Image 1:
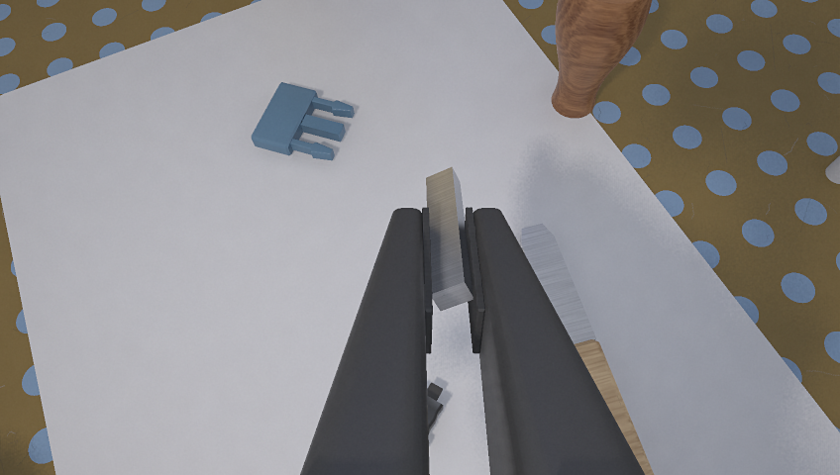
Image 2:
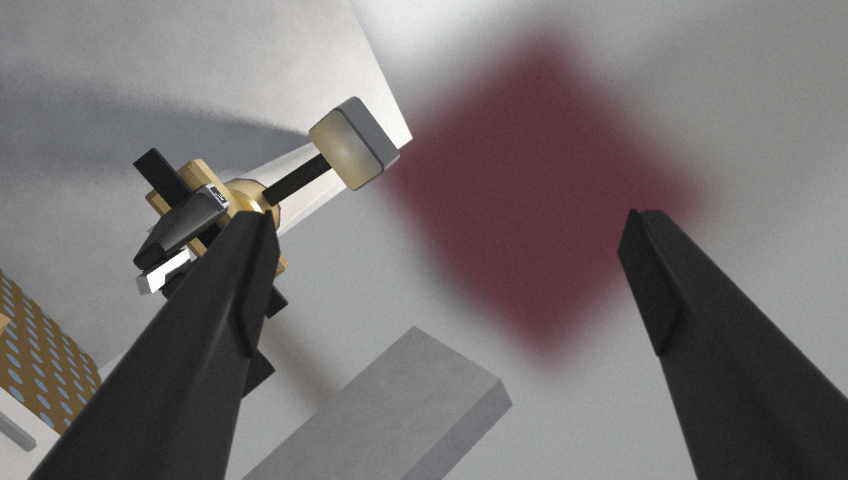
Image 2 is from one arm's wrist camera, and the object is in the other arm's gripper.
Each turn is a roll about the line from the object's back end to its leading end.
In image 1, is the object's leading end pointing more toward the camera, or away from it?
Away
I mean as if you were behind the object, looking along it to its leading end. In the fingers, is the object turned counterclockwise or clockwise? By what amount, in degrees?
26 degrees counterclockwise
